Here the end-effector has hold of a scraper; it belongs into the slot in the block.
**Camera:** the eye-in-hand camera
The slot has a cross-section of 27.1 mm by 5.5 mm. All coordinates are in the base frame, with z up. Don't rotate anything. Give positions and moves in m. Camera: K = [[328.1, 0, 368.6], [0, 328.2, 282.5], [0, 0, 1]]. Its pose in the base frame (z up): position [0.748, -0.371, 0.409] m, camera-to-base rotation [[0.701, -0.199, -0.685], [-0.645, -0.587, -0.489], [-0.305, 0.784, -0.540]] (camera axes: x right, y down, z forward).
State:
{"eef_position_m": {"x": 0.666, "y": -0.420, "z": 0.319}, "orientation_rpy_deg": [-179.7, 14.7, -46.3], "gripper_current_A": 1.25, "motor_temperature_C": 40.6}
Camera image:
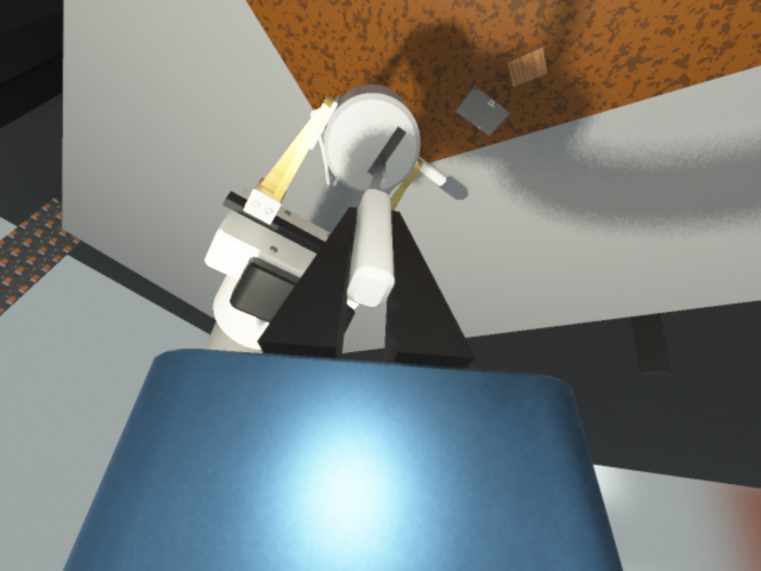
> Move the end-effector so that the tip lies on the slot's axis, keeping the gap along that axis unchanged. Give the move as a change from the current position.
{"x": 0.009, "y": 0.003, "z": -0.004}
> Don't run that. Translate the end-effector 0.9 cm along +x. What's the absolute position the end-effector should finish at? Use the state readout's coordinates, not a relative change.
{"x": 0.675, "y": -0.420, "z": 0.319}
